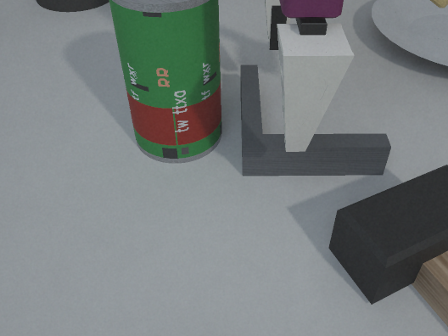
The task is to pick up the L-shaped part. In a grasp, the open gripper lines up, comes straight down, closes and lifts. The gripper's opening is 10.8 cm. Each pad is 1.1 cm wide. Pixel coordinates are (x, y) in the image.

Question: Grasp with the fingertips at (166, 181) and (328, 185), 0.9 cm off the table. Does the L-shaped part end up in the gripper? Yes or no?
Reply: No
